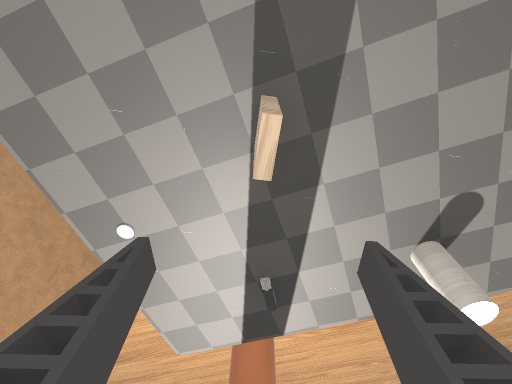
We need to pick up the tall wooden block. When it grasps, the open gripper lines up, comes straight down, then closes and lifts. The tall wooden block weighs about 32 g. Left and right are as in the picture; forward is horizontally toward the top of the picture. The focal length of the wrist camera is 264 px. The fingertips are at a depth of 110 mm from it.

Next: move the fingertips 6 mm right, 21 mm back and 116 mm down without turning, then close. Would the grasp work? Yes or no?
No

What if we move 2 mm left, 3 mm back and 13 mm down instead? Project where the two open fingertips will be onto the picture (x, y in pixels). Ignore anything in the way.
[159, 240] and [346, 243]

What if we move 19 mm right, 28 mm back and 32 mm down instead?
[214, 253] and [365, 256]

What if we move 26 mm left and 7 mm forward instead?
[87, 240] and [300, 244]
